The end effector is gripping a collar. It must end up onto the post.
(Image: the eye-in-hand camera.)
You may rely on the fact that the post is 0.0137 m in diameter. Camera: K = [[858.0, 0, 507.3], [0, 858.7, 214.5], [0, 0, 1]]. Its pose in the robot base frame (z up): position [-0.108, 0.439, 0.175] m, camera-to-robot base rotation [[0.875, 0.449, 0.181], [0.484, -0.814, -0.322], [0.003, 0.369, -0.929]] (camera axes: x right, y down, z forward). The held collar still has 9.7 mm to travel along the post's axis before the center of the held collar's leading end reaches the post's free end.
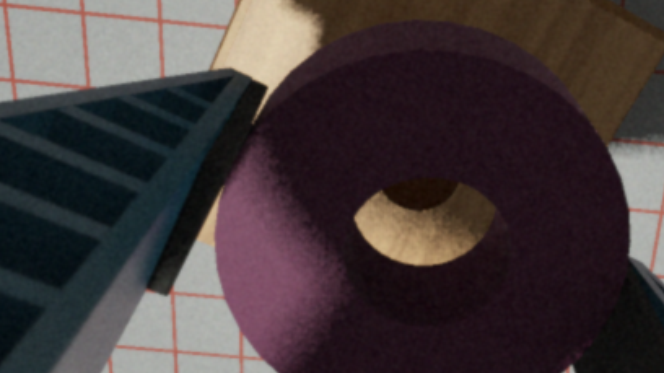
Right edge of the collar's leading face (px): (601, 189)

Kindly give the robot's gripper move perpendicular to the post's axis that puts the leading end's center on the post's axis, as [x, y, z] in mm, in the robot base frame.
[-0.9, 0.2, 0.1]
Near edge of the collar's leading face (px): (413, 19)
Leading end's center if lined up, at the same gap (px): (420, 196)
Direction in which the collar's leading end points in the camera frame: [-0.11, -0.40, 0.91]
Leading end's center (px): (424, 200)

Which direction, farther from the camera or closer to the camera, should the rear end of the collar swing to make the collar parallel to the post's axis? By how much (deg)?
1 deg farther

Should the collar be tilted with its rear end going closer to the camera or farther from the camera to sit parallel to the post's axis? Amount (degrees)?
1 deg farther

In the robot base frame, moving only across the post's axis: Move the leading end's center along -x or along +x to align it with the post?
-x
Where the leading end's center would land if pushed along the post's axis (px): (423, 176)

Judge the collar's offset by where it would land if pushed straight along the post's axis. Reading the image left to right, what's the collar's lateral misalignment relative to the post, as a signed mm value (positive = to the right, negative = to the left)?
+0.7 mm

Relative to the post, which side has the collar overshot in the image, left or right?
Right

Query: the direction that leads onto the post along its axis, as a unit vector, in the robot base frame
[-0.13, 0.00, -0.99]
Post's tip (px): (418, 173)
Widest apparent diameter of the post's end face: 83 px
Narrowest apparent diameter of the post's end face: 76 px
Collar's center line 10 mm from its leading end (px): (426, 227)

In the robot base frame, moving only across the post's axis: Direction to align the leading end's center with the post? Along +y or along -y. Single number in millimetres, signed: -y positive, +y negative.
-0.2

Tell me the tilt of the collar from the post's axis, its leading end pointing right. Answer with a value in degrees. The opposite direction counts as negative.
0

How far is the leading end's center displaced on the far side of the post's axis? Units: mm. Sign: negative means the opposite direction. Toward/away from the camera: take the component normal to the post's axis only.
0.6

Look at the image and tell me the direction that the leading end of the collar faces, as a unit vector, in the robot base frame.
[-0.12, -0.02, -0.99]
